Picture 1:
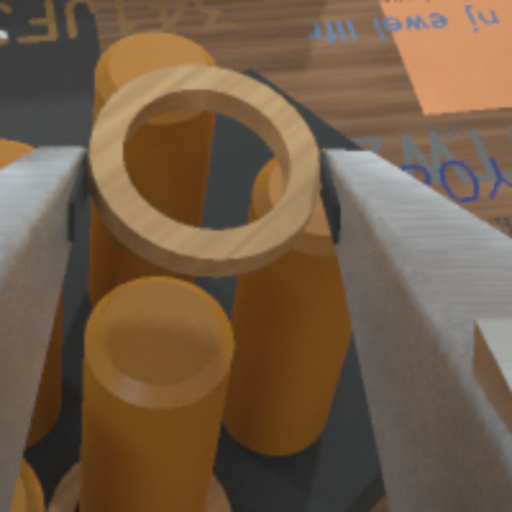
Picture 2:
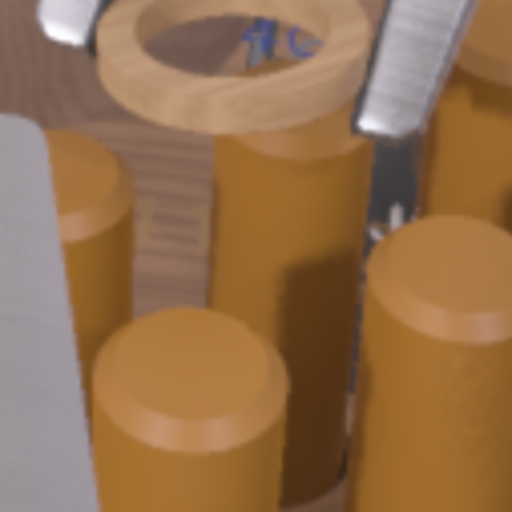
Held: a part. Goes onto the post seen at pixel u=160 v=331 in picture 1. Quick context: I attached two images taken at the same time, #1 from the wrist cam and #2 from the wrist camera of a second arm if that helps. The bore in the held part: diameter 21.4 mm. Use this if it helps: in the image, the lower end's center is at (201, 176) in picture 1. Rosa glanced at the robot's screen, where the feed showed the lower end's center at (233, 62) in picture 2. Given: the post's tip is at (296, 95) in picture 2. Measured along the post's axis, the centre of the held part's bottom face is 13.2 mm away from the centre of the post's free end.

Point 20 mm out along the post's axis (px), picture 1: (170, 237)
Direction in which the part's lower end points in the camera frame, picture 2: [0.05, 0.92, 0.38]
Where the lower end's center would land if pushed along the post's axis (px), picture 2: (228, 160)
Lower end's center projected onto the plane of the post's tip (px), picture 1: (193, 238)
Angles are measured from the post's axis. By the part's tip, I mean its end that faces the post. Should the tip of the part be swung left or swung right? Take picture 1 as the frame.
It should be swung right.
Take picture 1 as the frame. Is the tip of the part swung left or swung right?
It's swung left.
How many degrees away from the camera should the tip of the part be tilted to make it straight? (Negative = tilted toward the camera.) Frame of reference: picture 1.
-3°
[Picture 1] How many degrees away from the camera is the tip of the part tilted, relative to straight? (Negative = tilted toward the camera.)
3°
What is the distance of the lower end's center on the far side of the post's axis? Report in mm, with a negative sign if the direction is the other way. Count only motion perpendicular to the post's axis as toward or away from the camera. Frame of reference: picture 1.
14.8
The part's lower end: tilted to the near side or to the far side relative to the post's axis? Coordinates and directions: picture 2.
Near side
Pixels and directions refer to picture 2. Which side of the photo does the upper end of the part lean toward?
The left.
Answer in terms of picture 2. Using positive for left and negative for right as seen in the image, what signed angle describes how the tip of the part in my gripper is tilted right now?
-4°
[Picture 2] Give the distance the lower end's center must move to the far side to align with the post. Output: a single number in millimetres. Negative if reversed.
13.2
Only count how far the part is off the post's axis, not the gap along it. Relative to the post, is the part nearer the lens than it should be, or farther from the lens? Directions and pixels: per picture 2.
Nearer
